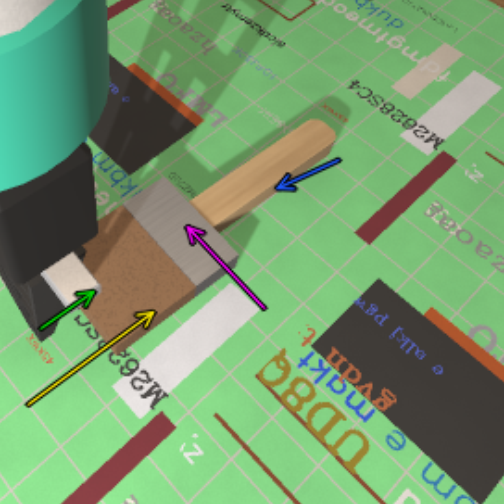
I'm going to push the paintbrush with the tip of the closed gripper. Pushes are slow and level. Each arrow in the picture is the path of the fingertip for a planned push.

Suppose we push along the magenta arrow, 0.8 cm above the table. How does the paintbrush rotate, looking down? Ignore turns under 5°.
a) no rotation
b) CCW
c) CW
a
